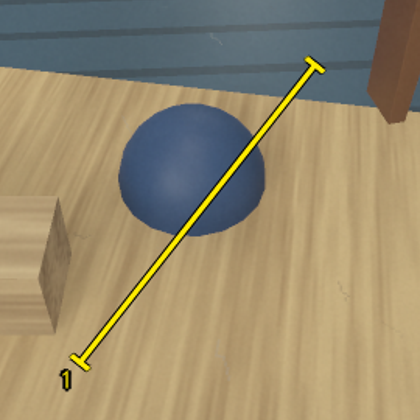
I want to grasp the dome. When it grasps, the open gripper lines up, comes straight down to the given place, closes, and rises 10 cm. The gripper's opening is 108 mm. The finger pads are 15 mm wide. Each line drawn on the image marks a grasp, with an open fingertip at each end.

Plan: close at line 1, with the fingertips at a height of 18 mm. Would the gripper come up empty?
Yes.
